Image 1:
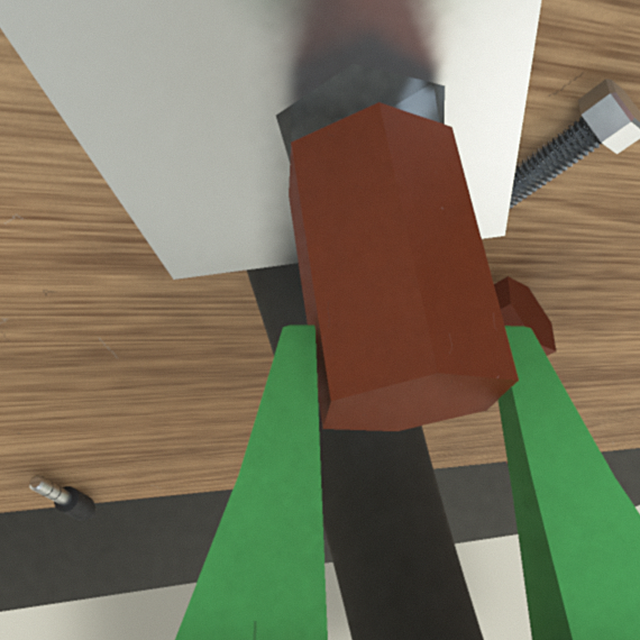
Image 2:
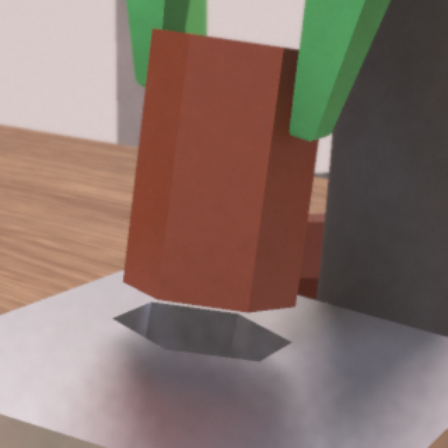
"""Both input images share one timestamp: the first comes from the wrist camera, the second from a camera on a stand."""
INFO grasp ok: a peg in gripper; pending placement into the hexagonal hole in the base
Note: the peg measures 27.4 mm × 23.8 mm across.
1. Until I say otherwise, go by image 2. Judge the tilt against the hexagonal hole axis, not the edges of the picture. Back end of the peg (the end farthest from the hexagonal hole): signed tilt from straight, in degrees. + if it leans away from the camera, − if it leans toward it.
6°

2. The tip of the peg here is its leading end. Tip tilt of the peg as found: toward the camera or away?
As found, the tip is tilted 6° toward the camera.

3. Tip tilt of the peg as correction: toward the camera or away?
As correction, the tip should be tilted 6° away from the camera.

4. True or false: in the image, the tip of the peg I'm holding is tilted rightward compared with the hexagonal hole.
True

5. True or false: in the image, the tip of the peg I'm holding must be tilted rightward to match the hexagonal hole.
False

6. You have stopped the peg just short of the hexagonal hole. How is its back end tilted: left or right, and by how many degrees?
Left, 3°
